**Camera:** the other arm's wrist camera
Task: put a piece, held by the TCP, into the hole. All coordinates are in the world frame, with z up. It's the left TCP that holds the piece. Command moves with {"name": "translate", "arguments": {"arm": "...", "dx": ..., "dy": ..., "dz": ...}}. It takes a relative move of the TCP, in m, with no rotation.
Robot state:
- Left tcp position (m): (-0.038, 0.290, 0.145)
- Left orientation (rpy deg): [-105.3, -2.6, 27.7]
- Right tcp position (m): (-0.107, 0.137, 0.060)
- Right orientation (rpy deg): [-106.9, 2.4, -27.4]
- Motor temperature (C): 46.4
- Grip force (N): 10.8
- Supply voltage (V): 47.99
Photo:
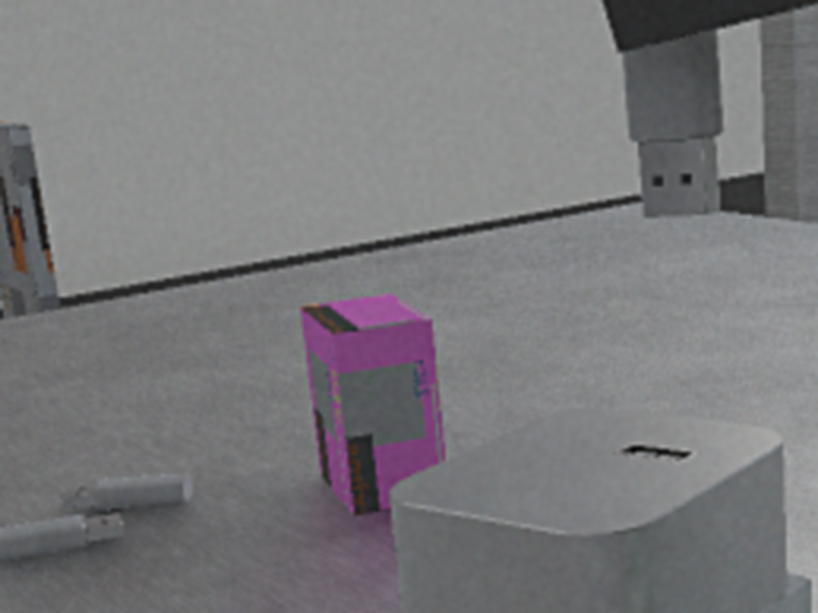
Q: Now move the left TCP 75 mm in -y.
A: {"name": "translate", "arguments": {"arm": "left", "dx": 0.000, "dy": -0.075, "dz": 0.000}}
